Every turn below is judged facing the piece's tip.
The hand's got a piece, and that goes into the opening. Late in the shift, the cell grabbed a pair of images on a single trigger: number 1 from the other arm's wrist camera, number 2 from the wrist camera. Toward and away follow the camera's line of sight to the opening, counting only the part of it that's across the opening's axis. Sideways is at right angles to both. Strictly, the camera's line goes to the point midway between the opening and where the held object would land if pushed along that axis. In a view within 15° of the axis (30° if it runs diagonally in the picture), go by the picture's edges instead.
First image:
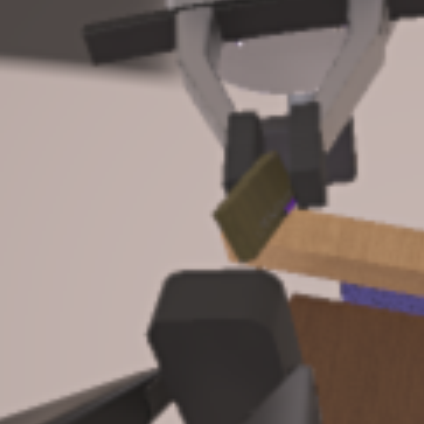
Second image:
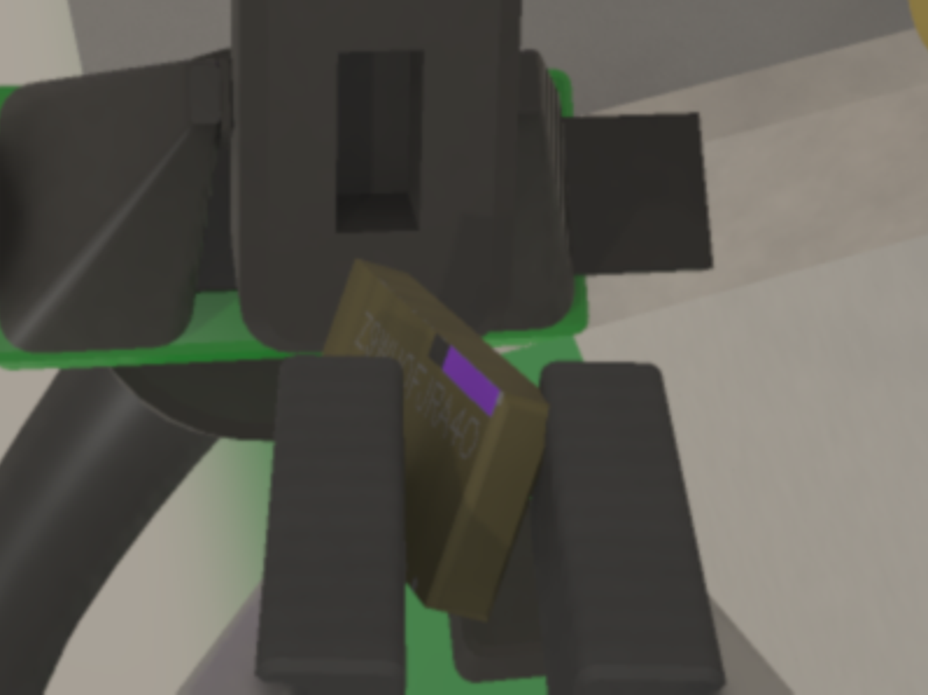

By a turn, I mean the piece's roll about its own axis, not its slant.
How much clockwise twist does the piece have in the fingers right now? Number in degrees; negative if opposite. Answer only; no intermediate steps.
-19

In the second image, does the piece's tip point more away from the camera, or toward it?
away

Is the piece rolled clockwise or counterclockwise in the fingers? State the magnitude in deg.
counterclockwise, 19°
